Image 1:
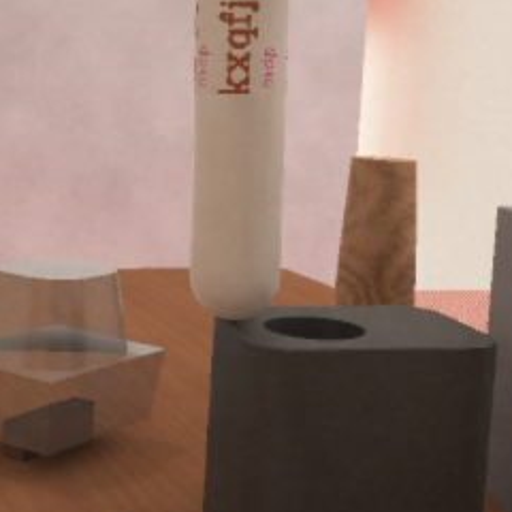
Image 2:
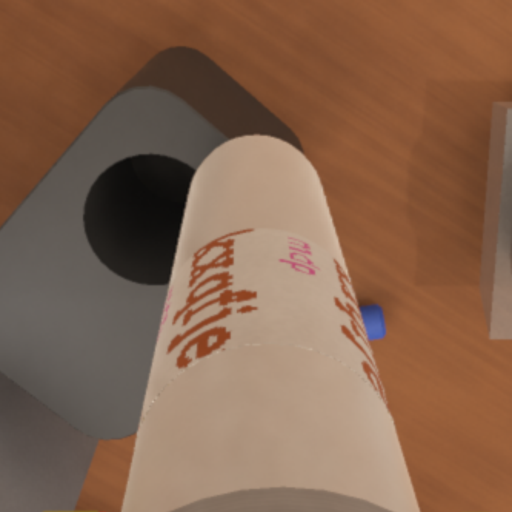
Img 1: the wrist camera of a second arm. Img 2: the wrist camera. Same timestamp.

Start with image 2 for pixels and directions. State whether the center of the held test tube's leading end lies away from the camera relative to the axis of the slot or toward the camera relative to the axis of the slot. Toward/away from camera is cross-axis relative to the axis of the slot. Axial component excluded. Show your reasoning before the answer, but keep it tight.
Image 2: leading end at (255, 183), slot at (152, 220)
Image 1: leading end at (234, 318), slot at (314, 327)
Let g be the gap along the axis, d the offset away from image 2's camera, and s the offset to the right in image 2
s ≈ 15.0 mm
In image 2 it looks -12.5 mm out along the axis: 0.36 g + 0.92 d - 0.13 s = -12.5
In image 1 it looks 0.7 mm out along the axis: 0.98 g + 0.16 d + 0.15 s = 0.7
Solving: g = 0.3 mm, d = -11.6 mm
Final answer: Toward
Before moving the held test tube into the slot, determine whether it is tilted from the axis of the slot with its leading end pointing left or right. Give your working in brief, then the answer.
Leading end at (255, 183)
50 mm back along its center line: (260, 313)
If it were straight, that would be at (242, 312)
The difference has a component of 17.7 px right
At about 8.96 px/mm, that's 17.7 / 8.96 = 2.0 mm
Its tail end leans asin(2.0 / 50) = 2° that way, so its leading end points left
Final answer: Left
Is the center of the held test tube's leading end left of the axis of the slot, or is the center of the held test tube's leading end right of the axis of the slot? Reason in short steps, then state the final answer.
Leading end at (255, 183), slot at (152, 220)
Gap along the axis ≈ 0.2 mm
Pushed straight in, it lands at (255, 183)
Its miss has a component of 88.8 px right
Scale that way ≈ 5.91 px/mm
Offset = 88.8 / 5.91 = 15.0 mm
Final answer: Right
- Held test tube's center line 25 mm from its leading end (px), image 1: (236, 211)
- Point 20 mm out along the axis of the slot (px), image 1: (320, 241)
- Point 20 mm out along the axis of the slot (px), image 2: (132, 265)
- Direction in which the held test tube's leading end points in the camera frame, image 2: [-0.03, -0.25, 0.97]
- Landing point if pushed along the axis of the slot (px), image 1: (234, 319)
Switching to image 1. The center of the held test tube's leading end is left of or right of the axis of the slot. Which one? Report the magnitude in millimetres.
18.7 mm left
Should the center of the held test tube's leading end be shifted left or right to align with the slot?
Right
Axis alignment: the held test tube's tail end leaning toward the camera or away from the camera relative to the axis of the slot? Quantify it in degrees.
1° away
